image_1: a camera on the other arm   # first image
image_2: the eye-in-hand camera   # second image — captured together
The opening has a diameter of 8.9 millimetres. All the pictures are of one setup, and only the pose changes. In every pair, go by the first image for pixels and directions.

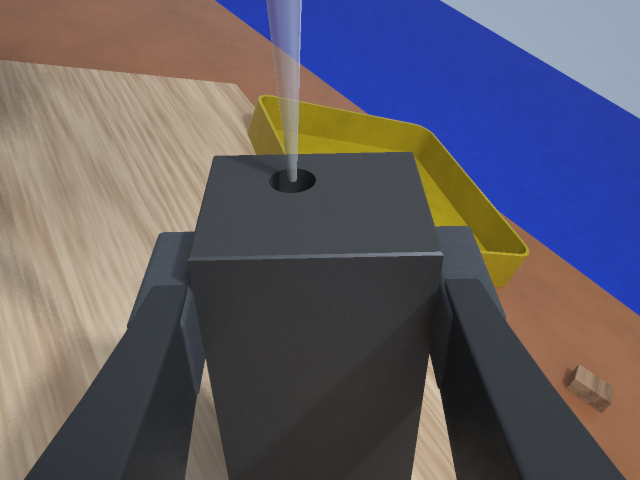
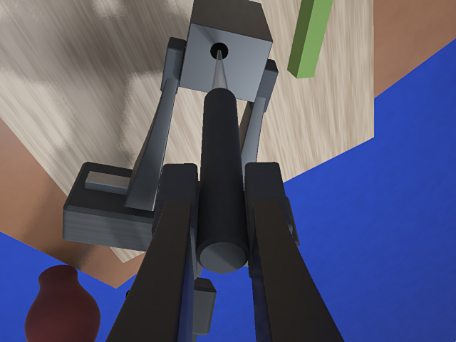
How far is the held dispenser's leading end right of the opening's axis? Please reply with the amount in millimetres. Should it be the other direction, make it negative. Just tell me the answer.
0.0
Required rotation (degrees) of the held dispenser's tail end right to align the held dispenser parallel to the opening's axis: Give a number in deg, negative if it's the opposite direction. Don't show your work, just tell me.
0
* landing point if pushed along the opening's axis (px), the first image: (292, 180)

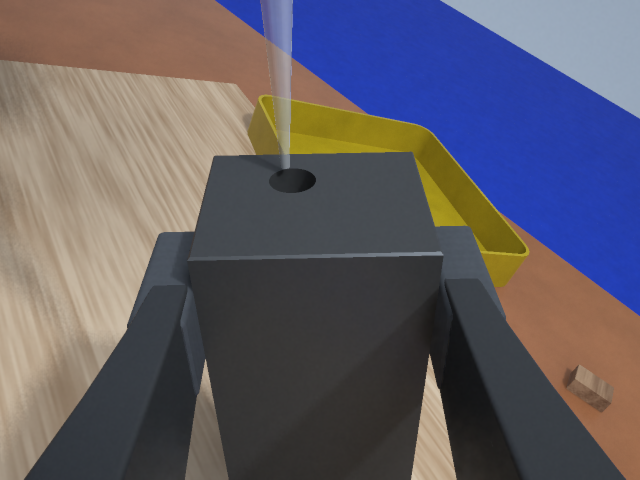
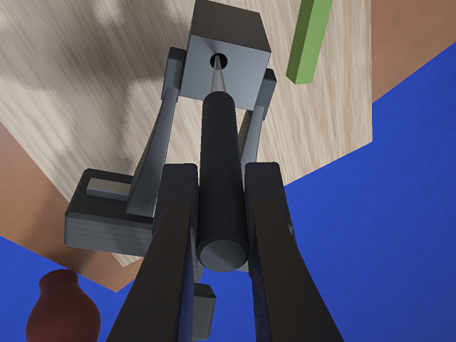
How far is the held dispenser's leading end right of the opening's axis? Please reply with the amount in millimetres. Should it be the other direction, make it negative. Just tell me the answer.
-1.3
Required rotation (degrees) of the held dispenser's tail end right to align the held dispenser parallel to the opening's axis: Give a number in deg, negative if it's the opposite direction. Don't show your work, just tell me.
0
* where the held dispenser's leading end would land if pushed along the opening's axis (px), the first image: (285, 173)

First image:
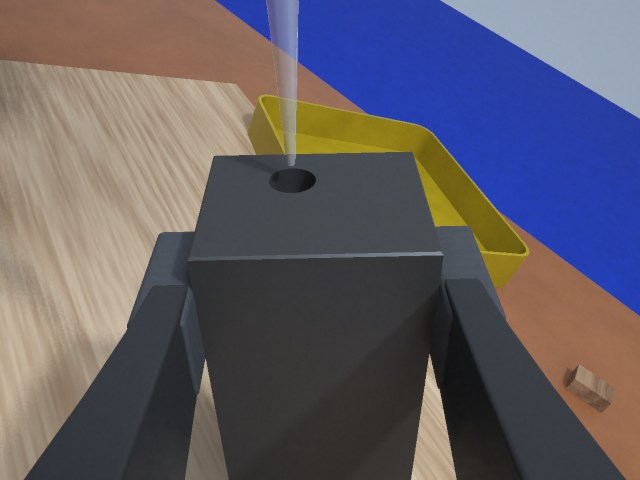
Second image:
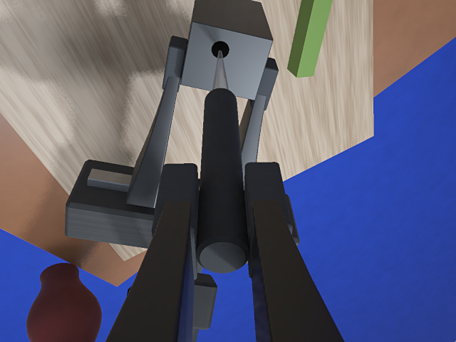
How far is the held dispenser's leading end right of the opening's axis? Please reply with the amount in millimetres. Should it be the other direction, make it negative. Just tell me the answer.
-0.2
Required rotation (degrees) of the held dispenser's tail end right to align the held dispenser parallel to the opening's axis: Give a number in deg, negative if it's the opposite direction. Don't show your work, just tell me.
0
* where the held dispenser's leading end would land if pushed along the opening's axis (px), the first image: (291, 179)
